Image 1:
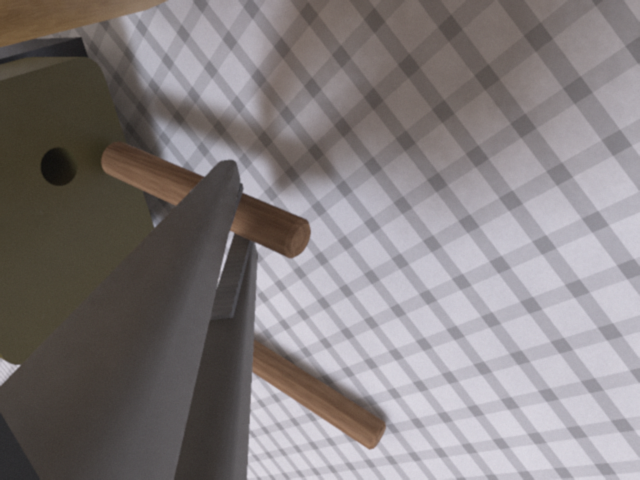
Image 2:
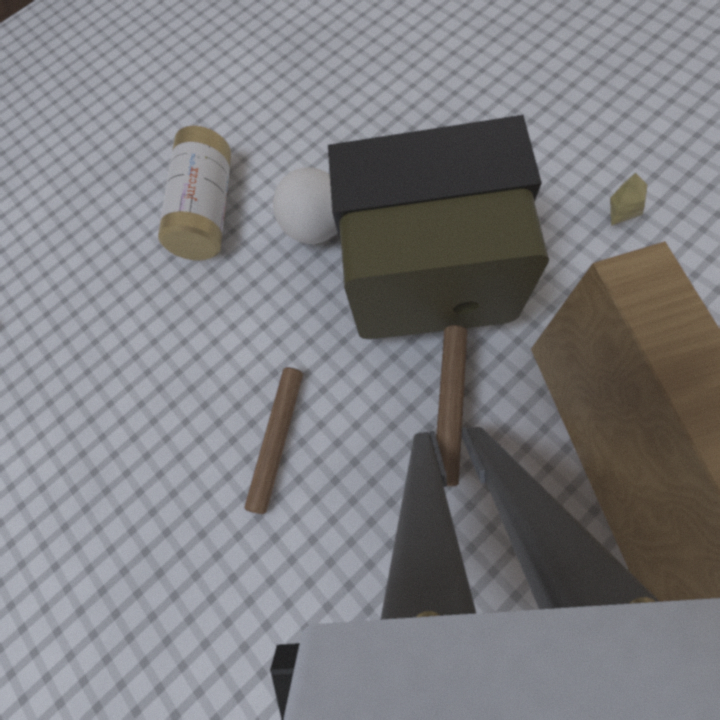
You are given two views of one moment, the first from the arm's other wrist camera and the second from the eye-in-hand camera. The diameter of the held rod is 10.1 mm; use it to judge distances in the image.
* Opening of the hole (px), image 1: [59, 166]
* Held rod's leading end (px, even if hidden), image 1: [114, 157]
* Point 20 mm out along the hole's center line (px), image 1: [103, 175]
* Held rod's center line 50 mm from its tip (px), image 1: [247, 216]
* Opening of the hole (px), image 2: [466, 307]
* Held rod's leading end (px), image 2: [455, 328]
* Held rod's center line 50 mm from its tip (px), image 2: [448, 442]
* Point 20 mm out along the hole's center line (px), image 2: [474, 353]
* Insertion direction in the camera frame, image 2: [-0.08, -0.94, 0.33]
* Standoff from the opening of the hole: 0.0026 m
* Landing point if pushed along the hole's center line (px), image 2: [454, 323]
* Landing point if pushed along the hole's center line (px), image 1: [108, 156]
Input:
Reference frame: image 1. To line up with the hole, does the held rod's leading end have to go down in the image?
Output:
Yes
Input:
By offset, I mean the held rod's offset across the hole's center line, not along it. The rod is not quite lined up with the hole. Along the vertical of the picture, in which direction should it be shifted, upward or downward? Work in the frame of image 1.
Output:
Downward
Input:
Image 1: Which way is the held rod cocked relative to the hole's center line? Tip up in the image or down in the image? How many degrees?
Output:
Up, 10°
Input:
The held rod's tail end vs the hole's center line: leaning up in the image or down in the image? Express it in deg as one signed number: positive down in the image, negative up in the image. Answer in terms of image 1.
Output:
10
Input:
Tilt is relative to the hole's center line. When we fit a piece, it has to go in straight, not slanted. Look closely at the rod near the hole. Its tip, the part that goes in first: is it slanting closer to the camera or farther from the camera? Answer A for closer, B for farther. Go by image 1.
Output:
A
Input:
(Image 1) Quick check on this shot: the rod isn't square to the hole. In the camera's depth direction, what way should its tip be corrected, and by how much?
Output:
Away from the camera, 6°
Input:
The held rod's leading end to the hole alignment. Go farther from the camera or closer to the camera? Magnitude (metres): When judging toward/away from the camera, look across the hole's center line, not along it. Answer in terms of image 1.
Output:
Closer, 0.0144 m
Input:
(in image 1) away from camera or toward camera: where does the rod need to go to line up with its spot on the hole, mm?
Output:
toward camera, 14.4 mm
